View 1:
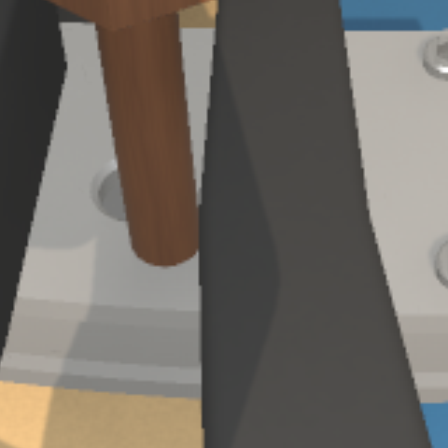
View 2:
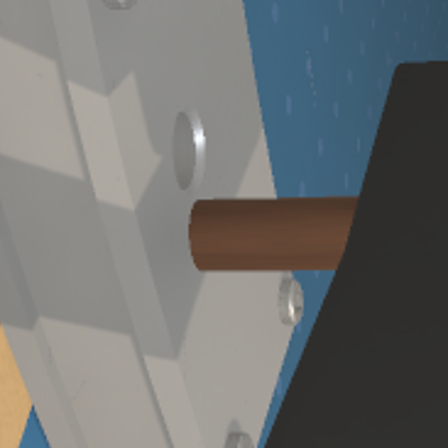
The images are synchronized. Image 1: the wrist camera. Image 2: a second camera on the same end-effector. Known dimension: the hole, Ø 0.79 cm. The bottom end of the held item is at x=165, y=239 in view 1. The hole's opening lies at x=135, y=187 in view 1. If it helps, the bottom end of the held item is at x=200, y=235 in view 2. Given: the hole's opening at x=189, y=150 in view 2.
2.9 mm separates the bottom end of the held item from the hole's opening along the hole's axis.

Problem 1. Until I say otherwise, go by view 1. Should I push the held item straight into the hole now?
Not yet. Move the held item 0.22 cm left and 0.96 cm away from the camera. Then guide it straight in.
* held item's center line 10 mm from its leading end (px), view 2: x=301, y=234
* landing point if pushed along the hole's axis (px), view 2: x=172, y=235
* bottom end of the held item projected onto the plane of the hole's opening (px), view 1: x=168, y=256
